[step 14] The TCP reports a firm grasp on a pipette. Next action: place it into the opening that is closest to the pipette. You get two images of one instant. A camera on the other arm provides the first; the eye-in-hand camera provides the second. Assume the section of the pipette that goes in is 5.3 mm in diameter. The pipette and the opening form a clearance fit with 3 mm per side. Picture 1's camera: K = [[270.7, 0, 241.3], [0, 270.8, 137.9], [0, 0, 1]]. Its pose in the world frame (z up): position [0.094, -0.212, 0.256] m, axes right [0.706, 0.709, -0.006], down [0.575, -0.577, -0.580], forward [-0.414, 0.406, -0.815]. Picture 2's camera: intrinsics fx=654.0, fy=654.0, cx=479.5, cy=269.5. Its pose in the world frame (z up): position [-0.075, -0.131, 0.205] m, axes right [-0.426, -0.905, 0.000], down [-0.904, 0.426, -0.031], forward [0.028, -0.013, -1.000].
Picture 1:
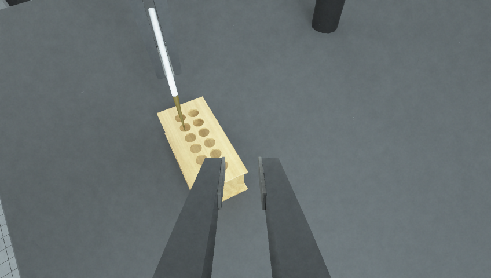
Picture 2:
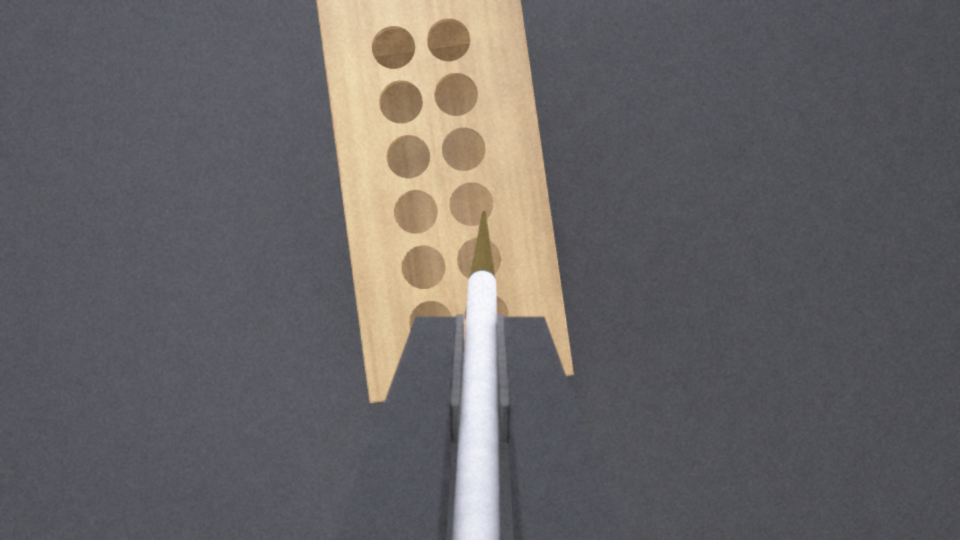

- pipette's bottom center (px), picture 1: (185, 130)
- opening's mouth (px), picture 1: (190, 137)
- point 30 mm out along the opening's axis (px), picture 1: (185, 118)
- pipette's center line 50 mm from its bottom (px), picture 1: (171, 80)
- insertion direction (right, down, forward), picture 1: [0.01, 0.58, 0.81]
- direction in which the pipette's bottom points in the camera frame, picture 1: [0.15, 0.88, 0.45]
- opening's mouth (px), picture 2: (471, 204)
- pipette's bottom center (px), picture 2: (483, 212)
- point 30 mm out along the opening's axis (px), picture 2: (469, 185)
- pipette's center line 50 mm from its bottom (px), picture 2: (481, 318)
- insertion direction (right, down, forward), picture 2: [0.00, 0.03, 1.00]
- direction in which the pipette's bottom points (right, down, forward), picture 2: [0.01, -0.45, 0.89]
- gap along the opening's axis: 8 mm
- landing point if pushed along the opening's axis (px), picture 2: (483, 216)
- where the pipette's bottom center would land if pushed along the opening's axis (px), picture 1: (186, 136)

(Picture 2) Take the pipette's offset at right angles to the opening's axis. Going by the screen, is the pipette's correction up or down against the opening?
The correction is up on the screen.

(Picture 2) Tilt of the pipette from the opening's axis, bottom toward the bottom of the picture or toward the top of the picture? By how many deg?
up, 29°

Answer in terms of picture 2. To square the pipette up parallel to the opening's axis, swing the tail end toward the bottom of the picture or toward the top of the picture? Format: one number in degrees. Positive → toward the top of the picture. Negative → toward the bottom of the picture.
29

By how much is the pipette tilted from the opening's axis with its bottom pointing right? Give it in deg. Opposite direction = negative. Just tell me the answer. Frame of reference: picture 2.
1
